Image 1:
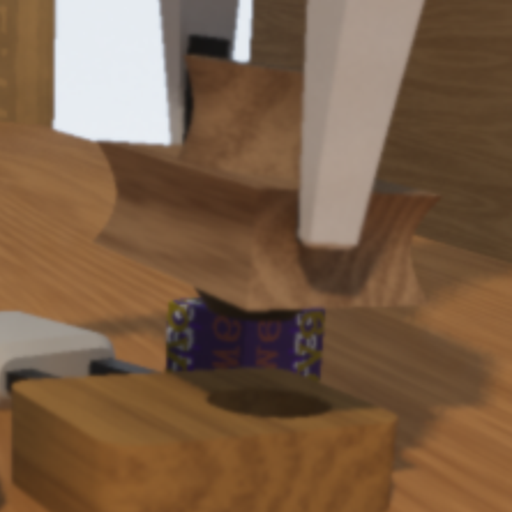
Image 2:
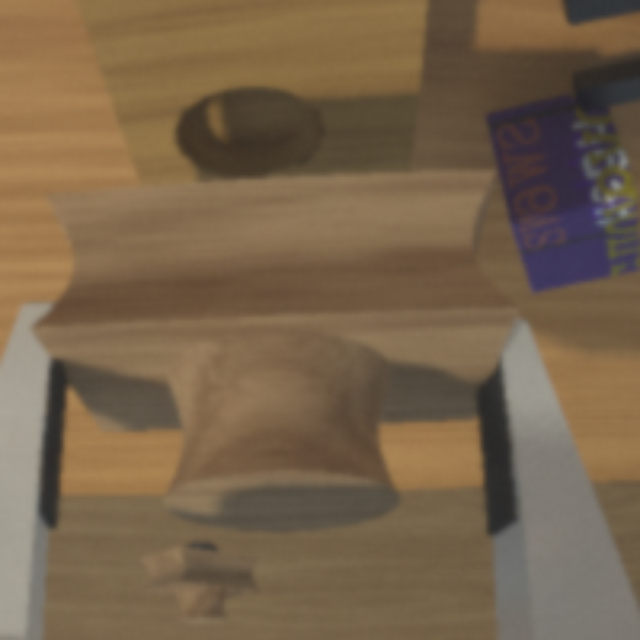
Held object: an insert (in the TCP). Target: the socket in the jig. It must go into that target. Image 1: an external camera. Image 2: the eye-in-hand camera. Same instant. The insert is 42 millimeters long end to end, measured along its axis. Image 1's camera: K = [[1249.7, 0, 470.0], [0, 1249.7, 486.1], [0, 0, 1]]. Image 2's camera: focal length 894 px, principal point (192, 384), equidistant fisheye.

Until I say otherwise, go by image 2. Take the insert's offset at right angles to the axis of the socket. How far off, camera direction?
2.8 mm too close to the camera.

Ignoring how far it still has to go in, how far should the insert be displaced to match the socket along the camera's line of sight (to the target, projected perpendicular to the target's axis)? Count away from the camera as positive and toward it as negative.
+2.8 mm

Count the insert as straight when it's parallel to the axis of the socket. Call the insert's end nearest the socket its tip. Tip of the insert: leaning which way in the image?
Right

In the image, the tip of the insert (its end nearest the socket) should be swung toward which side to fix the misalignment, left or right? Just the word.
left

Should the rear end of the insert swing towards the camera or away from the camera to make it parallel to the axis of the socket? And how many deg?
0°

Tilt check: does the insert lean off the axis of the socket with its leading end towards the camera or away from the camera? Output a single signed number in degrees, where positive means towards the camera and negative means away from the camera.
0

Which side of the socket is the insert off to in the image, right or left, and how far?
Right, 3.0 mm
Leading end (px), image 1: (252, 312)
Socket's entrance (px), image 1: (268, 401)
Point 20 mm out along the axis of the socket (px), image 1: (276, 292)
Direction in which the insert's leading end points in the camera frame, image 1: [-0.13, 0.94, 0.32]
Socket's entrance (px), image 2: (250, 135)
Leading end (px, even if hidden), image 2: (276, 211)
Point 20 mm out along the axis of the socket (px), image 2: (256, 247)
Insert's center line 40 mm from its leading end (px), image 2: (281, 490)
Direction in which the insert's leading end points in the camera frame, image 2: [0.02, -0.92, 0.38]
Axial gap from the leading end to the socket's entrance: 15.9 mm
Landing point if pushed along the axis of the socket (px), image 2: (269, 123)
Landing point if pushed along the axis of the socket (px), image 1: (246, 398)

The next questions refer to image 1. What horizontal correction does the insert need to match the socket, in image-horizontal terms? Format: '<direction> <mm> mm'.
right 3.9 mm

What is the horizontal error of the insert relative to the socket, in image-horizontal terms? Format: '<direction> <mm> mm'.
left 3.9 mm
